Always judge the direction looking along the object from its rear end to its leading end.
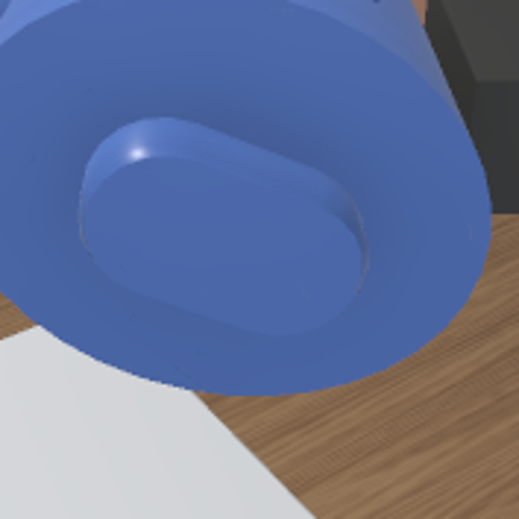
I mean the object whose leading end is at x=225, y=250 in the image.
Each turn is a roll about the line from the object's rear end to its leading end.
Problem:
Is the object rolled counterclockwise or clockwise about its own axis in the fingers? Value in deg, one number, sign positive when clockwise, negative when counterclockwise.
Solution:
-24
